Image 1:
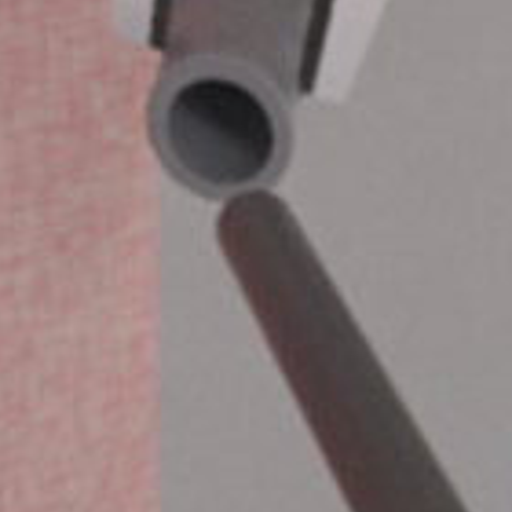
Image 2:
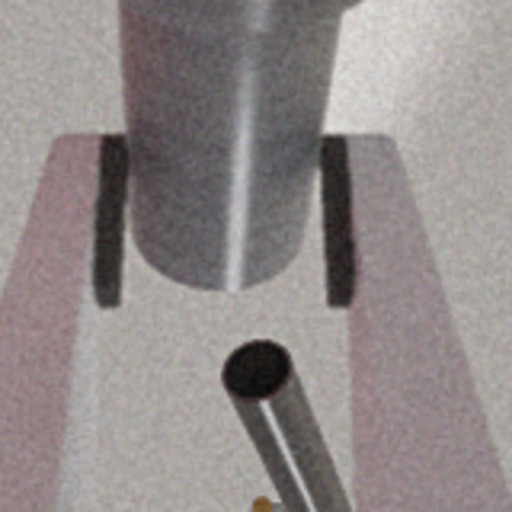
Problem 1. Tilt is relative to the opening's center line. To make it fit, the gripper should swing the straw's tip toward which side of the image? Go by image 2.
Right

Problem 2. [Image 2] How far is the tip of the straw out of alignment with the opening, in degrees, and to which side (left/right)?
18 degrees, left

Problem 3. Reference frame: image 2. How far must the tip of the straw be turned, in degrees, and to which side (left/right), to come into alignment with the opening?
18 degrees, right

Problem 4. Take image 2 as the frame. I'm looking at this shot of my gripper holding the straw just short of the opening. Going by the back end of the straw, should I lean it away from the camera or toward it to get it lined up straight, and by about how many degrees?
Away from the camera, 2°

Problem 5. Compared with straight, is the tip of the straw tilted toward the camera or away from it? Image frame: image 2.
The tip is tilted 2° away from the camera.

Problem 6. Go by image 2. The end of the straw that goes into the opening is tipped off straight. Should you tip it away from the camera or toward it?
toward

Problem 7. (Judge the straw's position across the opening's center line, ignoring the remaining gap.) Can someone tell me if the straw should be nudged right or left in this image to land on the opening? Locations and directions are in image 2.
It should be nudged left.

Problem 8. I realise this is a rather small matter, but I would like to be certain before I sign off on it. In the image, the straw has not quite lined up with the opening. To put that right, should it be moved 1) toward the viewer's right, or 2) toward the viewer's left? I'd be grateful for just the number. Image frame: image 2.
2

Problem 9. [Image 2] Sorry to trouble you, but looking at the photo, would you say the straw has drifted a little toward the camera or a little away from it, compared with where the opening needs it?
toward

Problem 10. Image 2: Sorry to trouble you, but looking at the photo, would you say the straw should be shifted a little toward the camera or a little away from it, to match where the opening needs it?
away
